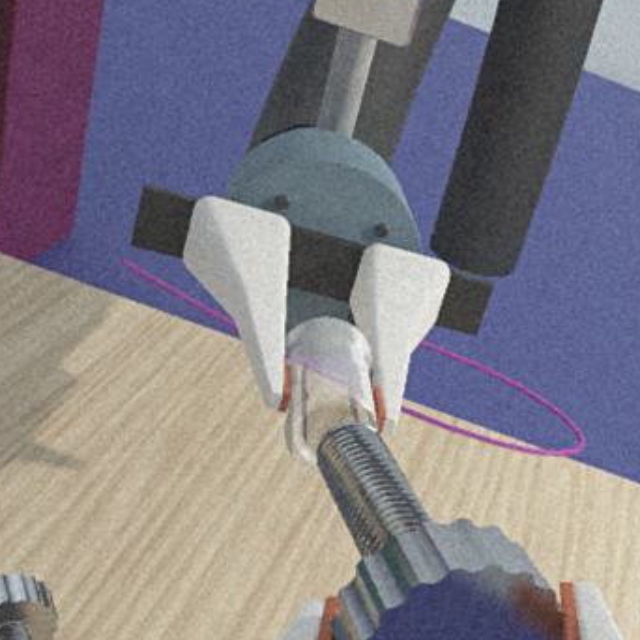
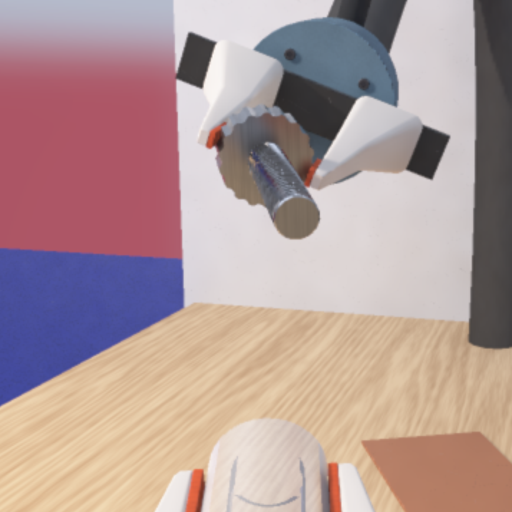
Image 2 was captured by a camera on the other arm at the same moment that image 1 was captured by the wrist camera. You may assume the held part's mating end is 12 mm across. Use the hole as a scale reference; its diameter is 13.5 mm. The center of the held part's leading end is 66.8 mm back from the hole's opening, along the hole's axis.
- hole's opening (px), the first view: [331, 433]
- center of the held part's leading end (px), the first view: [349, 451]
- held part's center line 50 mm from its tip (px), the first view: [434, 609]
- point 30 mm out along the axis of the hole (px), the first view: [336, 494]
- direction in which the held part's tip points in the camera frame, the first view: [-0.40, -0.39, 0.83]
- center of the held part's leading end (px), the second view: [297, 218]
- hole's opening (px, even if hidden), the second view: [268, 468]
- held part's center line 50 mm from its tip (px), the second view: [267, 162]
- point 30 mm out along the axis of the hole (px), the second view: [272, 390]
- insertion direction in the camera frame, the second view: [0.06, 0.41, -0.91]
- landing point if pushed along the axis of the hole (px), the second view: [298, 331]
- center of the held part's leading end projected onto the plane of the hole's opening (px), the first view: [335, 321]

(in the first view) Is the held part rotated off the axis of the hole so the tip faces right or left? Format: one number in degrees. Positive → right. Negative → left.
-10

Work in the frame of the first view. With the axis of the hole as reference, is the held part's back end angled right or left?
right

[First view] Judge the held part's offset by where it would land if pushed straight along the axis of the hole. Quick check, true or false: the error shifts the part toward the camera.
True

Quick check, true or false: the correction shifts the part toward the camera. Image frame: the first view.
False

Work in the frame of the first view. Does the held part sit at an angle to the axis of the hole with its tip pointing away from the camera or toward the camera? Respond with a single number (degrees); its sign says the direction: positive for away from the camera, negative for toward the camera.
0

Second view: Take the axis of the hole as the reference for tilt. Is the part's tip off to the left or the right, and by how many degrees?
The right, 10°

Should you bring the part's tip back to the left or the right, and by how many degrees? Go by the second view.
The left, 10°

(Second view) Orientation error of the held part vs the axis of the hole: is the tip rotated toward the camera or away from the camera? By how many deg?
away, 2 degrees

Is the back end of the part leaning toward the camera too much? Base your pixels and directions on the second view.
Yes

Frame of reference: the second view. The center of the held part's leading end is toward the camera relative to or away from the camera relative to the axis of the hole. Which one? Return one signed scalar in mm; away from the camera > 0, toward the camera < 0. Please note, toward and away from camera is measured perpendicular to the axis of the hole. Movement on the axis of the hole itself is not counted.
-28.0
